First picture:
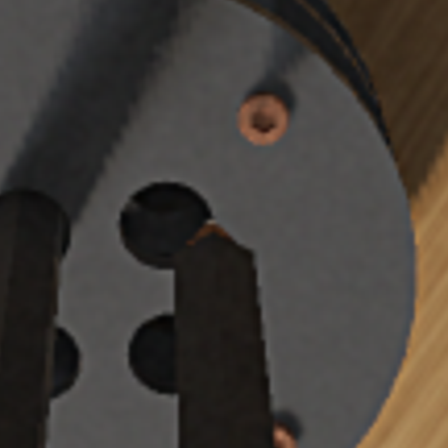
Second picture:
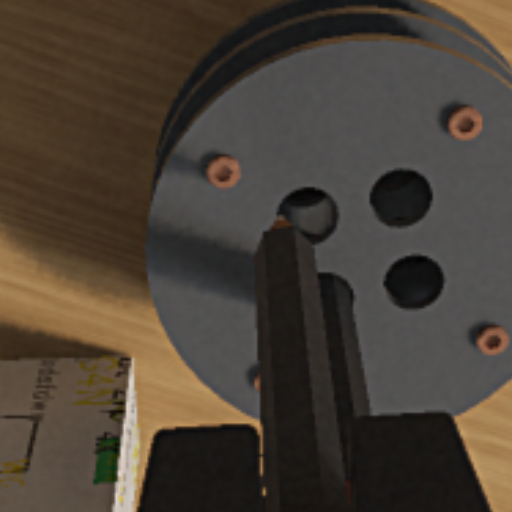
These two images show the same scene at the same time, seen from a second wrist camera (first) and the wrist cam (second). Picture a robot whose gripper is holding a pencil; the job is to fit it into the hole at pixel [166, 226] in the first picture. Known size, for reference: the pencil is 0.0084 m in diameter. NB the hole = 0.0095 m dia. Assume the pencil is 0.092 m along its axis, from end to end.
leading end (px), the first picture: (210, 224)
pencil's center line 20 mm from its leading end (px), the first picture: (217, 313)
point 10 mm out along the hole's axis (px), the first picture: (167, 266)
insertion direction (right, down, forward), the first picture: [-0.01, -0.51, 0.86]
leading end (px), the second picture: (280, 218)
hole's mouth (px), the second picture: (307, 216)
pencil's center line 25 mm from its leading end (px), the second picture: (287, 295)
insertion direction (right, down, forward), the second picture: [-0.01, -0.51, 0.86]
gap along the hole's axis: 8.8 mm
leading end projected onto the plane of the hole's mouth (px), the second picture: (278, 195)
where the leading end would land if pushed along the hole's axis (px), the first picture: (208, 189)

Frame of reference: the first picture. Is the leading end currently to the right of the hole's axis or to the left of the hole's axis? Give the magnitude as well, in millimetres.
4.3 mm right

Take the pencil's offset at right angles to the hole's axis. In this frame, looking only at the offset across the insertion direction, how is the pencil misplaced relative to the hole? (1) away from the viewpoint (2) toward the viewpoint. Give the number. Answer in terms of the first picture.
2

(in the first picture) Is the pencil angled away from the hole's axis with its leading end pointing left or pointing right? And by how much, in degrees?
0°

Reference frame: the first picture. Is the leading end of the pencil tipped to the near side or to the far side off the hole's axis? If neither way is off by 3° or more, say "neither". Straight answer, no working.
neither

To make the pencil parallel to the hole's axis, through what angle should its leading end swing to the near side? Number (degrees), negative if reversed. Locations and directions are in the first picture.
0
